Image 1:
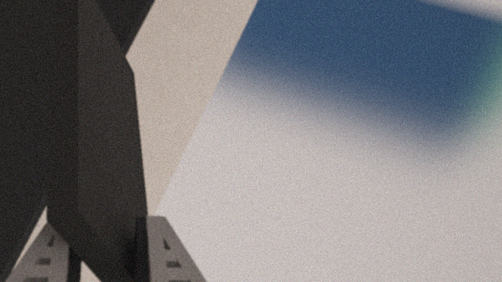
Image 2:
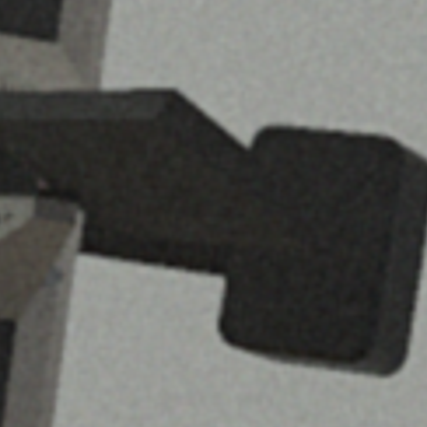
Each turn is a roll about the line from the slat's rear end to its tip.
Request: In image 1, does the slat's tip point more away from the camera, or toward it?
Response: away

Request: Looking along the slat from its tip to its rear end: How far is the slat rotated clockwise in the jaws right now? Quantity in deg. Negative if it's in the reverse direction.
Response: +27.3

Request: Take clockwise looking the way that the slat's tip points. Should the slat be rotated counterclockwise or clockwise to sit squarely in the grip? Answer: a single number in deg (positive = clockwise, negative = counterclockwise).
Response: +27.3

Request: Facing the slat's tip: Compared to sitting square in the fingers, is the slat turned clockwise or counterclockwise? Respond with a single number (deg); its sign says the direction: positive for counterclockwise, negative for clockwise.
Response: -27.3

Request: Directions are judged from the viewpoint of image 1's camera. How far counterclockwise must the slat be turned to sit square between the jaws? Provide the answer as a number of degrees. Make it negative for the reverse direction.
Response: -27.3
